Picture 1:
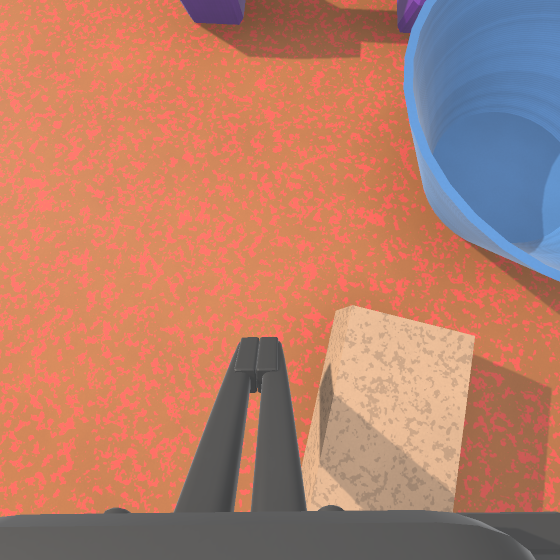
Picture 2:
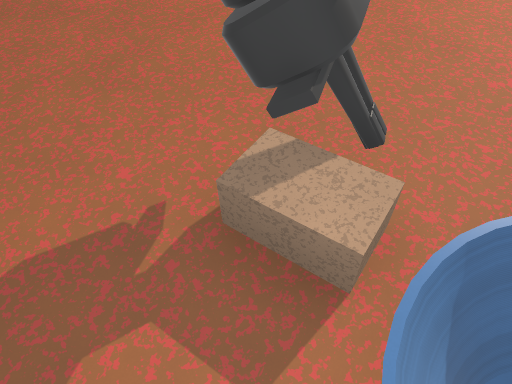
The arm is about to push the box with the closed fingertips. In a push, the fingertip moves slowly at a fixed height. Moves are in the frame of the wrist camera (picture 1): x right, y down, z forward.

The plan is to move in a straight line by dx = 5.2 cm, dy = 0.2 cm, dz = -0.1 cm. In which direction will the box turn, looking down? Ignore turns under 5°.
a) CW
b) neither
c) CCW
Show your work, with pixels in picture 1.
The push goes from (260, 347) to (383, 353).
In picture 1, it goes mostly right.
The center of mass is at (379, 408). Projected to the push's height, it's at (388, 415).
The push's line passes above the center of mass.
Pushing right, above the center of mass, turns it clockwise.
Answer: a
